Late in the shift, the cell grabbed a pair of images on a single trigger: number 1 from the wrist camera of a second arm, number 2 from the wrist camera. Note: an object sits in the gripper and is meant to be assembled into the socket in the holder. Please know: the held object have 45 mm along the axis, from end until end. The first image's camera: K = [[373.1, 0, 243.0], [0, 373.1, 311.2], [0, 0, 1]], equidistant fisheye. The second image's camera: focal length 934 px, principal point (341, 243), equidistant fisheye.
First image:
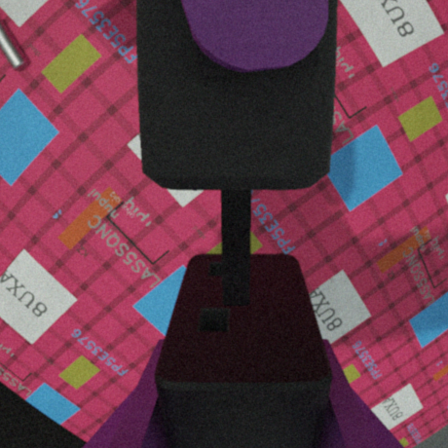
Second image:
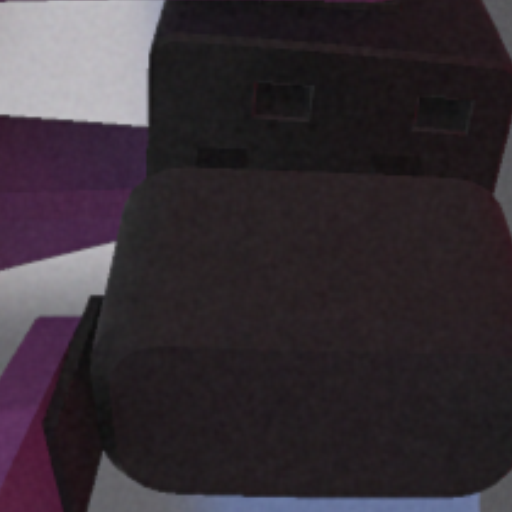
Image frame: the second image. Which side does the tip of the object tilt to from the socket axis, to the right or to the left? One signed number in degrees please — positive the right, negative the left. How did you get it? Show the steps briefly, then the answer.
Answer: Tip at (308, 162)
30 mm back along its center line: (316, 320)
If it were straight, that would be at (316, 318)
The difference has a component of 1.0 px to the left
At about 9.75 px/mm, that's 1.0 / 9.75 = 0.1 mm
Its rear end leans asin(0.1 / 30) = 0° that way
So: 0

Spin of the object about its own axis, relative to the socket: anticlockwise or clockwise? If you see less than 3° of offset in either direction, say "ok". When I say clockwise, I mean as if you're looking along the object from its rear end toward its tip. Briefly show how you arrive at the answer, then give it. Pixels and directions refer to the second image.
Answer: Across its tip, its midline runs from (198, 158) to (417, 167)
Matched to the socket, that would run from (198, 155) to (417, 171)
So it's rolled about 2° anticlockwise
So: ok

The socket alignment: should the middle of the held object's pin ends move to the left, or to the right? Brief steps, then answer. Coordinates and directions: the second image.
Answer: Tip at (308, 162), socket at (363, 108)
Gap along the axis ≈ 8.9 mm
Pushed straight in, it lands at (307, 128)
Its miss has a component of 58.6 px to the left
Scale that way ≈ 7.39 px/mm
Offset = 58.6 / 7.39 = 7.9 mm
So: Right

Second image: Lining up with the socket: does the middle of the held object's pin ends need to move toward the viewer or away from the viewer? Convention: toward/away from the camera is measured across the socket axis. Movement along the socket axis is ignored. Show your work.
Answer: The second image: tip at (308, 162), socket at (363, 108)
The first image: tip at (234, 267), socket at (217, 290)
Let g be the gap along the axis, d the offset away from the second image's camera, and s the offset to the right in the second image
s ≈ -7.9 mm
In the second image it looks 5.8 mm out along the axis: 0.48 g + 0.87 d + 0.06 s = 5.8
In the first image it looks 4.2 mm out along the axis: 0.88 g + 0.06 d + 0.47 s = 4.2
Solving: g = 8.8 mm, d = 2.3 mm
So: Toward

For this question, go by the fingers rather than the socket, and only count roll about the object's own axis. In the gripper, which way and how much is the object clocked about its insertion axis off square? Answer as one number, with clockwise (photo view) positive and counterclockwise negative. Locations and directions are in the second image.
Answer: 4°

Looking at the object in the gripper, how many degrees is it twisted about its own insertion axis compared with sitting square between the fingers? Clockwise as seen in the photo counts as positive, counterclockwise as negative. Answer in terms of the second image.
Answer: 4°
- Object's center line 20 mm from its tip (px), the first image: (234, 157)
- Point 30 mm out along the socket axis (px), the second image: (384, 241)
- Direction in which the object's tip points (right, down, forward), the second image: [-0.05, -0.61, 0.79]
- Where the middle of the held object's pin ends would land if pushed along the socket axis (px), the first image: (235, 308)
